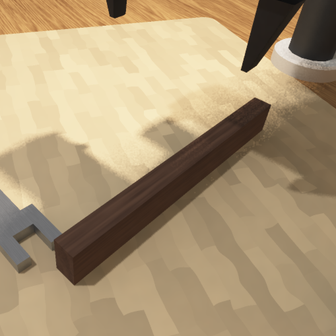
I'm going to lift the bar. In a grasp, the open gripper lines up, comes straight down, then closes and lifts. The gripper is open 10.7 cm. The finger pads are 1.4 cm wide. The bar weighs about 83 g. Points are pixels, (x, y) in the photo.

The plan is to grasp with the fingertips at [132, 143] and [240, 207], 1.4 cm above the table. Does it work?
Yes
